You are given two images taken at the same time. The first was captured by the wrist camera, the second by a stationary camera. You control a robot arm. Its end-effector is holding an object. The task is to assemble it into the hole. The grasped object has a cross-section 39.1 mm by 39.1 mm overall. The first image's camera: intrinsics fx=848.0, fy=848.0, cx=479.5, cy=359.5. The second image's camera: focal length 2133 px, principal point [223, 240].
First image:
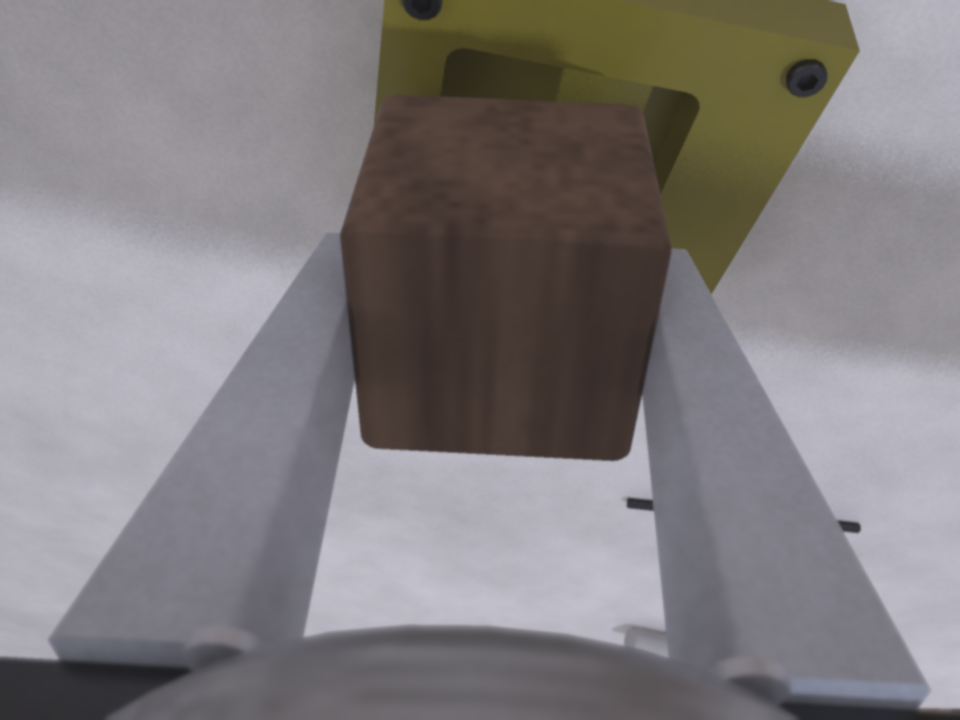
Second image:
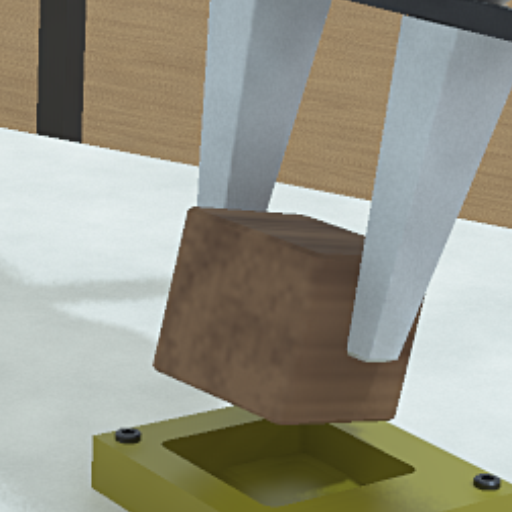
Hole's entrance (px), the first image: [547, 170]
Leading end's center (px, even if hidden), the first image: [506, 211]
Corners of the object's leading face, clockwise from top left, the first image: [386, 97], [638, 108], [607, 307], [397, 297]
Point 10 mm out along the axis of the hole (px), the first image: [545, 211]
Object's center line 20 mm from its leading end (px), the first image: [503, 285]
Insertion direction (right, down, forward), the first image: [0.08, -0.80, 0.59]
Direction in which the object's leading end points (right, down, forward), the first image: [0.05, -0.66, 0.75]
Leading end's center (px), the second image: [273, 395]
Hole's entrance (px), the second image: [287, 456]
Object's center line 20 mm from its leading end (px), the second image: [294, 305]
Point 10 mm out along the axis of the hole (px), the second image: [290, 413]
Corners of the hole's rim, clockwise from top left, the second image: [156, 442], [303, 410], [421, 471], [269, 509]
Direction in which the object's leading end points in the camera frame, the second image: [-0.22, 0.96, 0.15]
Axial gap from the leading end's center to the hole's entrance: 11.9 mm
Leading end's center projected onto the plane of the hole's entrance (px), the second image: [270, 446]
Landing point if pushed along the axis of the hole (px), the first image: [511, 162]
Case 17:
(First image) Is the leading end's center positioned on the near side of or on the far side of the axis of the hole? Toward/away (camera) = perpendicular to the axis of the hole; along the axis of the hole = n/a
Near side
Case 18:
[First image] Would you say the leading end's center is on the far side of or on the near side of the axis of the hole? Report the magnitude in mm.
1.1 mm to the near side
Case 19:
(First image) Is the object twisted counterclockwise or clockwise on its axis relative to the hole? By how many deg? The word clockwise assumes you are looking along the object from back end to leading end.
9° counterclockwise
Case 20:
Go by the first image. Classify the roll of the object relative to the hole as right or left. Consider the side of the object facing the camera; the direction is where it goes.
Left
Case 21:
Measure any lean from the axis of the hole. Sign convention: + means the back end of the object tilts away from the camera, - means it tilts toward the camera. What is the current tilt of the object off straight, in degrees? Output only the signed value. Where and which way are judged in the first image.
-12
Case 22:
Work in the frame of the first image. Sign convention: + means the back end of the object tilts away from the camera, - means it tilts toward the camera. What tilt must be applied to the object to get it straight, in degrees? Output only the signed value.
+12
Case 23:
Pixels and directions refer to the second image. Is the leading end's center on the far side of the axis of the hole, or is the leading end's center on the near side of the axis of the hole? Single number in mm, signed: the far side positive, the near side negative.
5.1
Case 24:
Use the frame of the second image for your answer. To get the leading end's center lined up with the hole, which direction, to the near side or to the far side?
Near side
